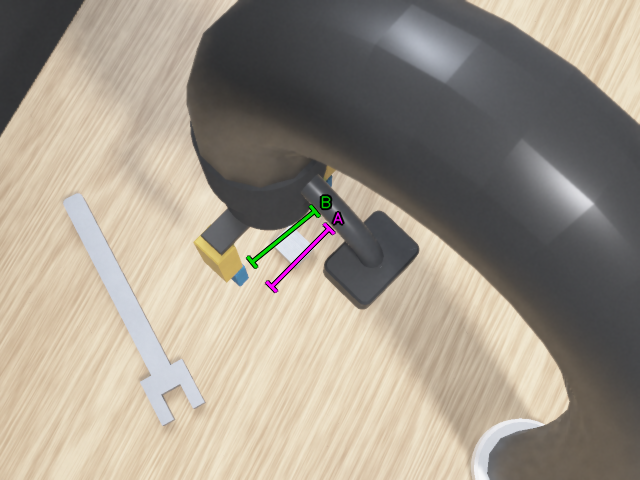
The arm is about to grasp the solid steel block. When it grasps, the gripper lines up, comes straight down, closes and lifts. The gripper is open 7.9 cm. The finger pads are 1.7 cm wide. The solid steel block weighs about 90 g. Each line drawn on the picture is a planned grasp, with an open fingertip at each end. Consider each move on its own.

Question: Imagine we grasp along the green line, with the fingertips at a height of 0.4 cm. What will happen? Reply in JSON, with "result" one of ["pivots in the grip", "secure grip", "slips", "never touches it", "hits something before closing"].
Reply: {"result": "secure grip"}

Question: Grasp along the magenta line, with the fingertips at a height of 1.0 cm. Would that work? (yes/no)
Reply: yes
